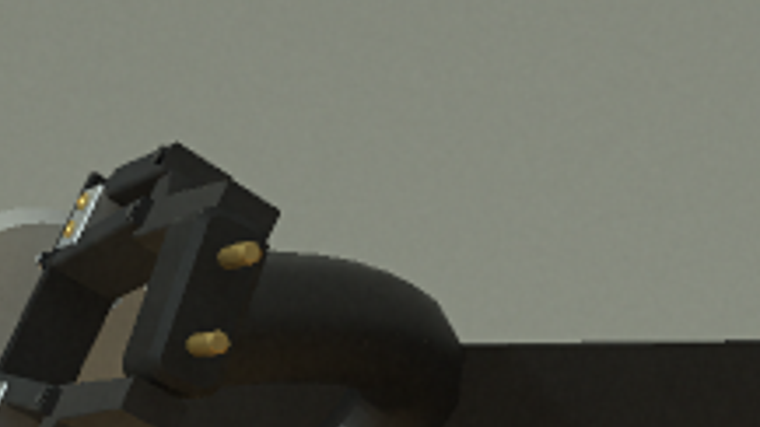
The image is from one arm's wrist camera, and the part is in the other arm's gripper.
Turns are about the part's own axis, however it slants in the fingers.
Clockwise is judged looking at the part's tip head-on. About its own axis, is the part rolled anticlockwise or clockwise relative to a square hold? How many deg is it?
6.3° anticlockwise

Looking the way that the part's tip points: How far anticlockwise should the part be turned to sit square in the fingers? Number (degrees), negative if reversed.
+6.3

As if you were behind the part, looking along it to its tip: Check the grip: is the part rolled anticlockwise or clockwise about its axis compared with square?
Clockwise

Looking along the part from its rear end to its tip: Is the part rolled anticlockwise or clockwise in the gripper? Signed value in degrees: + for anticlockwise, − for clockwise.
-6.3
